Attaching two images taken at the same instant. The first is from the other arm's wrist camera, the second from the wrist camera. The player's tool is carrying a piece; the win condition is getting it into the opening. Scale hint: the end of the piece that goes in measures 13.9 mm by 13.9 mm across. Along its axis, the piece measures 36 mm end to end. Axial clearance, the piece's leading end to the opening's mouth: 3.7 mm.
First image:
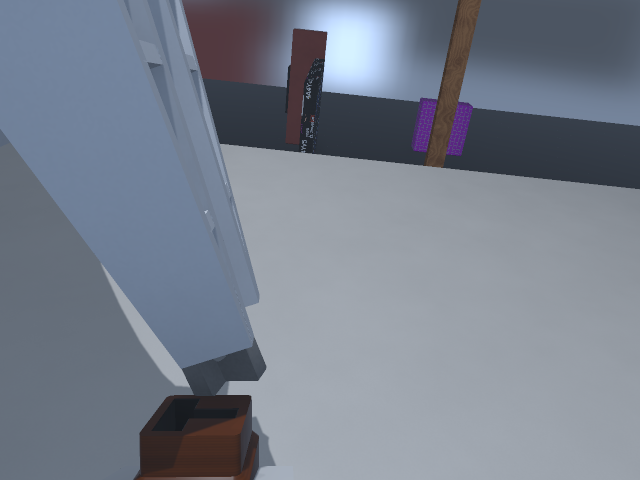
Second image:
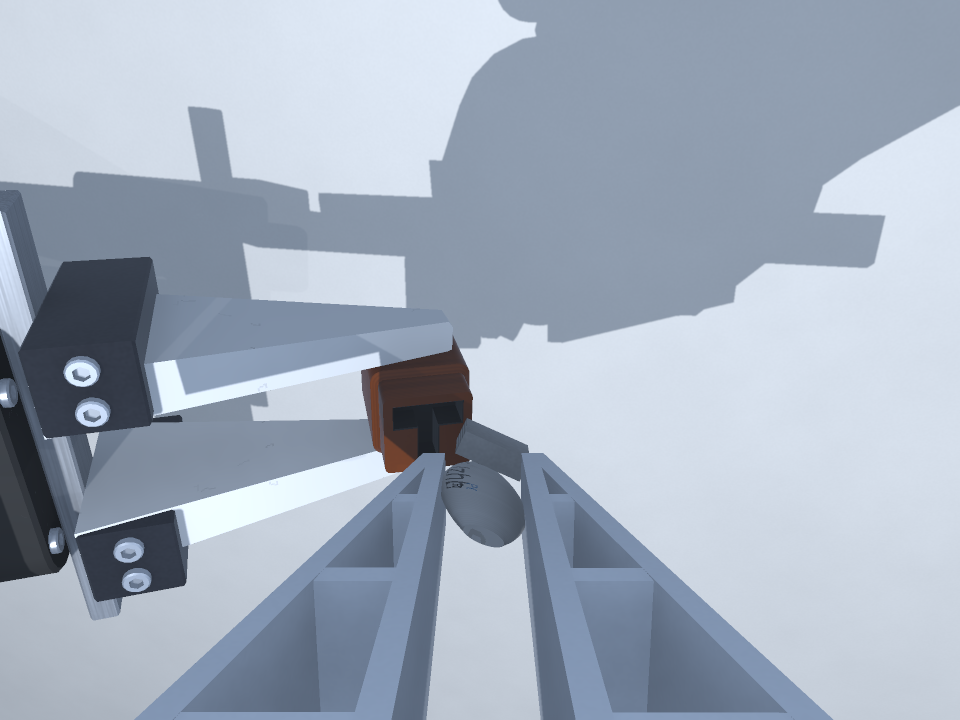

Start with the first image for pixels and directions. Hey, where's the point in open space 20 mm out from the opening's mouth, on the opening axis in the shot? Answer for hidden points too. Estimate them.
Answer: [199, 313]
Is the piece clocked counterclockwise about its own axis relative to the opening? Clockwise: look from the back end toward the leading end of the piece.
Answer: No
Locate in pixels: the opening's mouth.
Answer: [200, 413]
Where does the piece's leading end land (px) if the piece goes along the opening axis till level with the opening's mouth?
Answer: [237, 391]
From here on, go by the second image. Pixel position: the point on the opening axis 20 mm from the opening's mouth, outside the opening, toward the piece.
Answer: [448, 496]
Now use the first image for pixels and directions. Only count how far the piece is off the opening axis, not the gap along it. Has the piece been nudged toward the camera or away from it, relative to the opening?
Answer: Away from it
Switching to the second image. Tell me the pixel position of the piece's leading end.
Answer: [483, 459]
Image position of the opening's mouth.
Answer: [428, 433]
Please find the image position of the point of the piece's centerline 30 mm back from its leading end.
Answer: [483, 520]
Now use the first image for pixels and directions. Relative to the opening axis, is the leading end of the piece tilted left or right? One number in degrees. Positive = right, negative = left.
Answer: +20
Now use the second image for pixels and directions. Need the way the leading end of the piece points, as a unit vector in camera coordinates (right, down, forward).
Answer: [0.00, -0.21, 0.98]
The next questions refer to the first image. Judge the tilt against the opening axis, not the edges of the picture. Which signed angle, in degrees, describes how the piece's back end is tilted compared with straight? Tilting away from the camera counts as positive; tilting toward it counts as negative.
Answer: -11°
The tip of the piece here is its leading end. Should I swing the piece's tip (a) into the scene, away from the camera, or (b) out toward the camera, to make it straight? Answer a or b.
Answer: b
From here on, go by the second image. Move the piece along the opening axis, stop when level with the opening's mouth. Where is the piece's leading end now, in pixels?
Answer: [478, 448]
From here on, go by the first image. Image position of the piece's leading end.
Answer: [237, 375]
